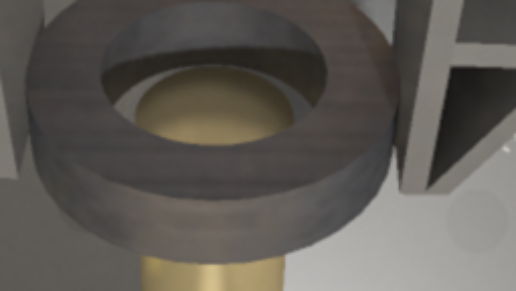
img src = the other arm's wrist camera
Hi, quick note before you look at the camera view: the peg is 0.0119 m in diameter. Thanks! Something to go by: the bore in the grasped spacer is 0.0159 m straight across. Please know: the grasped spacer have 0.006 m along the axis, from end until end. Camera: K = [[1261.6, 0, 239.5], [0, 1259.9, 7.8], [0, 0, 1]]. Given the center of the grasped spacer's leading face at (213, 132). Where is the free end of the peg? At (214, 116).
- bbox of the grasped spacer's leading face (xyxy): [31, 26, 392, 266]
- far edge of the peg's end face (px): (215, 66)
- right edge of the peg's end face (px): (294, 117)
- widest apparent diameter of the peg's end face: 159 px
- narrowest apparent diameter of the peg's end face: 104 px
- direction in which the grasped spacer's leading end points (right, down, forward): [-0.02, 0.81, 0.59]
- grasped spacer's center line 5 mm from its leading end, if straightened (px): (213, 79)
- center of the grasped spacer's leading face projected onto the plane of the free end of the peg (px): (213, 134)

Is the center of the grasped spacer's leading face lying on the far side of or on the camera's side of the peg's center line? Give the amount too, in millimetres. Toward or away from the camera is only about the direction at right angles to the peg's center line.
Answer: camera's side, 2.0 mm

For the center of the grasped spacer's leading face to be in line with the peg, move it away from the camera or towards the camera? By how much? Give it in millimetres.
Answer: away, 2.0 mm

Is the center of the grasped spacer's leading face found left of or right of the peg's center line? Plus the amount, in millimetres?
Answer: left, 0.1 mm

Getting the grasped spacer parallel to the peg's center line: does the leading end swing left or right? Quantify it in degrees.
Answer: 0°

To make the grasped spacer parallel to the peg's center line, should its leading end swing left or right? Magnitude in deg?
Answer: 0°
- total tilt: 0°
